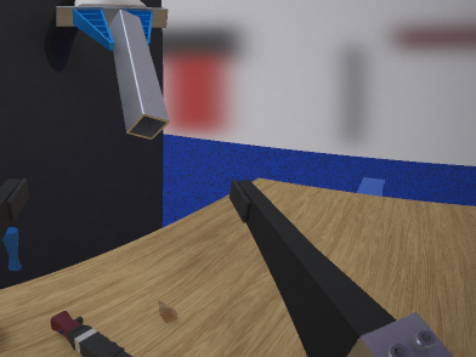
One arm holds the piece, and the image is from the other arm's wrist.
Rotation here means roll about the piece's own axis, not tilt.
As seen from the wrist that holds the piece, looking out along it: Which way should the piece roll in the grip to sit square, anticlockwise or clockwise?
clockwise
